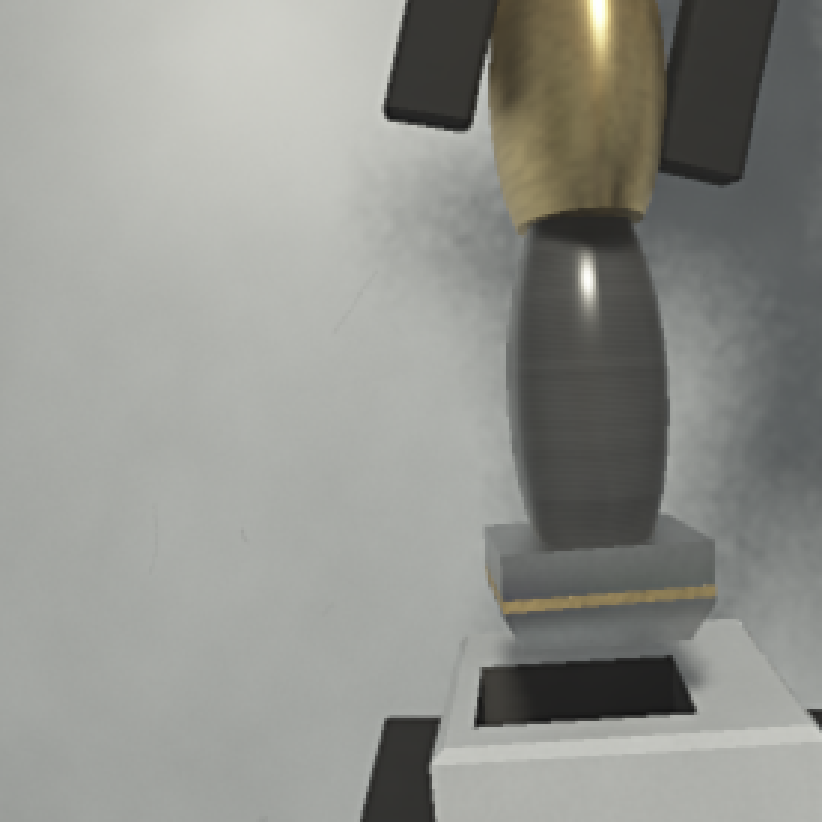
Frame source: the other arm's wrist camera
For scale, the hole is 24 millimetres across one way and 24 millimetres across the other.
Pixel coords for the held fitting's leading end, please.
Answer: [595, 628]
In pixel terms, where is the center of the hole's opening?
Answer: [581, 688]
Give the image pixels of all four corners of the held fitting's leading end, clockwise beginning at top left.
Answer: [509, 617], [655, 605], [691, 640], [525, 654]
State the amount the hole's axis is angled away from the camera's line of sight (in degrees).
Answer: 73°
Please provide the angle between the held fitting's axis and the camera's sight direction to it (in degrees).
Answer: 77°
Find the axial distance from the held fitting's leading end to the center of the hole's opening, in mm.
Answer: 8.8 mm
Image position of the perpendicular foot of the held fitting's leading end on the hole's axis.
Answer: [577, 613]
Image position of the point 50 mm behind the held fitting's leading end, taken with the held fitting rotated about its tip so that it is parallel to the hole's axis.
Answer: [574, 155]
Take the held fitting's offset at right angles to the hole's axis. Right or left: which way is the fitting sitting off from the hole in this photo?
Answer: right
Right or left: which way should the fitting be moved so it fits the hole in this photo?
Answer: left
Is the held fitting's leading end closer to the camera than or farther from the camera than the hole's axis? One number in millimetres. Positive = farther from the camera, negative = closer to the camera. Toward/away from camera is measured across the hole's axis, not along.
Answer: -7.3
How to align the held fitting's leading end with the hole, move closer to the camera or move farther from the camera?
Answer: farther
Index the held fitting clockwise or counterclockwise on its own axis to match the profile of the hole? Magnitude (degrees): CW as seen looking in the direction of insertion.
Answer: clockwise, 7°
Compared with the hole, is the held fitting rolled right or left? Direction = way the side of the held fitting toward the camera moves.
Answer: right
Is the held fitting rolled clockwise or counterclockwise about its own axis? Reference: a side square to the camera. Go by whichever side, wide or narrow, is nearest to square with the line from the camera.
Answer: counterclockwise
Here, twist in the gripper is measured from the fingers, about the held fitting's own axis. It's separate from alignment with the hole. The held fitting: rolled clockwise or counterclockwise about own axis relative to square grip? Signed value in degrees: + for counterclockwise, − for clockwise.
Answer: 0
